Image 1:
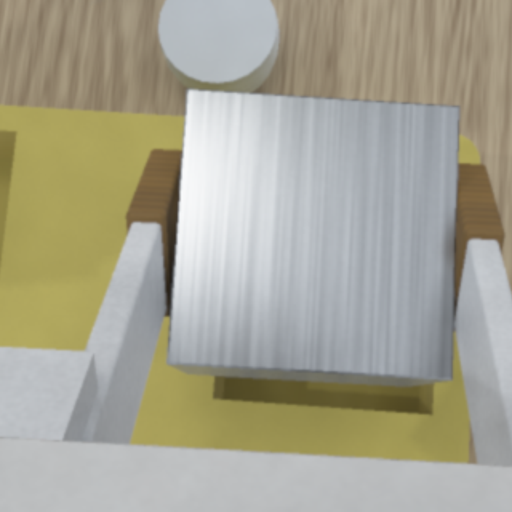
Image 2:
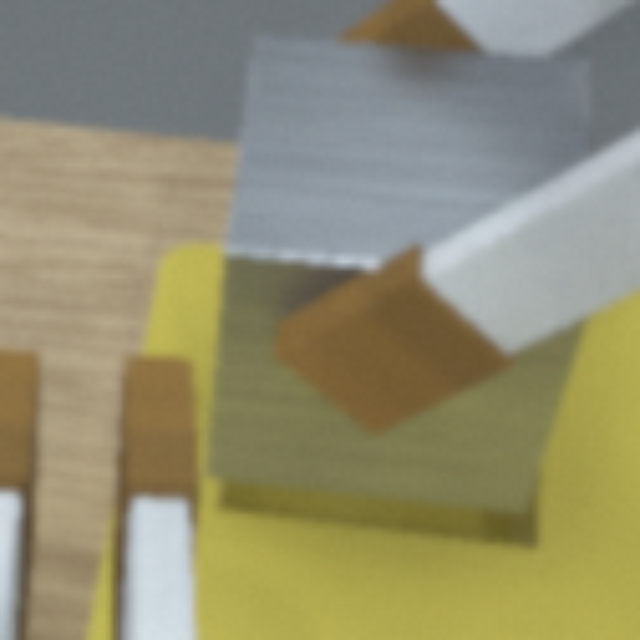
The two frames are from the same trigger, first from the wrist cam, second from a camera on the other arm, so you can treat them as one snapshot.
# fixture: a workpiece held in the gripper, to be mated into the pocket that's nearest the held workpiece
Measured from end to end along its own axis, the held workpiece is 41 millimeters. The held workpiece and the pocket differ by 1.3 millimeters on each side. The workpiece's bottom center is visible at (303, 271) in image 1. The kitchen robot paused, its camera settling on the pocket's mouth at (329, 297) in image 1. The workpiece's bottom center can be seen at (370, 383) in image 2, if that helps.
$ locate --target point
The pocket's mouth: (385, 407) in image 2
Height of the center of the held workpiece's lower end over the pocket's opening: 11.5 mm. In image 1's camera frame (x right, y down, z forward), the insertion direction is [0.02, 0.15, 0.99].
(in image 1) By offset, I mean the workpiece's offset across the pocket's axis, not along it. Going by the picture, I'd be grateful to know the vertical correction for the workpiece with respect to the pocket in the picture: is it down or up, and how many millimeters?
Down, 3.7 mm
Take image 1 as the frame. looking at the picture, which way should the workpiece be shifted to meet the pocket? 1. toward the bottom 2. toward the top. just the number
1
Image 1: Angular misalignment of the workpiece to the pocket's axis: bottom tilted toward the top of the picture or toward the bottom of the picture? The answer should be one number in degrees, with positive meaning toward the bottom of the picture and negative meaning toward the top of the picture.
0
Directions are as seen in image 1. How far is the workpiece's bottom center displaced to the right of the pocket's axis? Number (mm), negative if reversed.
-5.4
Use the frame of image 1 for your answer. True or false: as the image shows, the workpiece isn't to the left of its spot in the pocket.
False
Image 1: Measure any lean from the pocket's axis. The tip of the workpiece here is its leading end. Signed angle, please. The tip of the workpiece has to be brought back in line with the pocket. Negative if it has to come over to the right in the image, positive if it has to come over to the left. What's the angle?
-3°
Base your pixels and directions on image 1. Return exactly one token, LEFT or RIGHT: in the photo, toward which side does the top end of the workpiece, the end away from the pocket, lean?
RIGHT
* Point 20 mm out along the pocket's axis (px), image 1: (332, 284)
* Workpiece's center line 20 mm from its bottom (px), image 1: (309, 254)
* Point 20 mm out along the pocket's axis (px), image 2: (405, 315)
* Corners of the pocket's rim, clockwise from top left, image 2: (250, 283), (543, 313), (538, 549), (216, 509)
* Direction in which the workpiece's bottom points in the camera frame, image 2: [0.03, 0.61, 0.79]
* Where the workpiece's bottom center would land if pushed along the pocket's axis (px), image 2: (360, 434)
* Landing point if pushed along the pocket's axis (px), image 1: (303, 280)
